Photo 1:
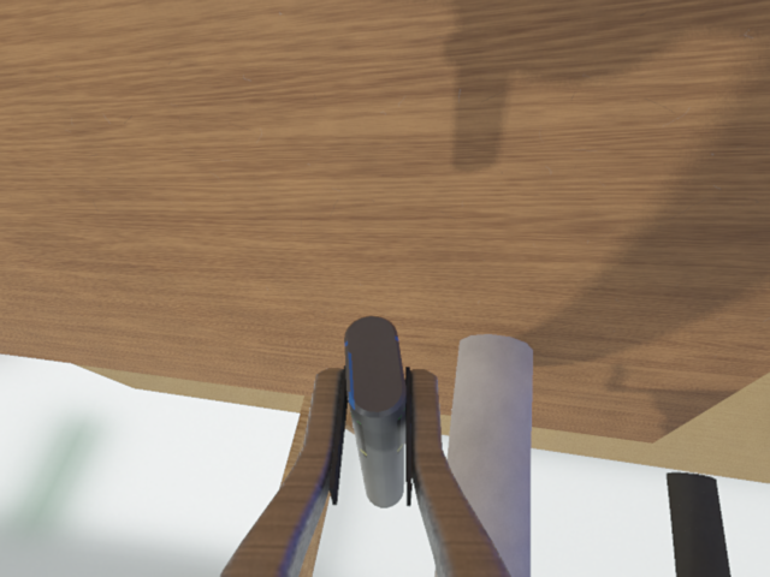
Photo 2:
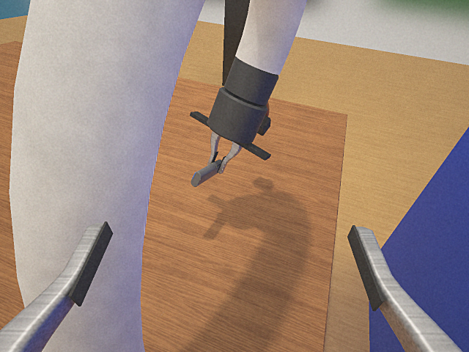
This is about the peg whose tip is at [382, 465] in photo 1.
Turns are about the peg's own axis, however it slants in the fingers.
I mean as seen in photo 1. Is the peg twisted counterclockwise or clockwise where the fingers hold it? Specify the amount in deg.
8 deg counterclockwise

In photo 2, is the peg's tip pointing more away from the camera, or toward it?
toward
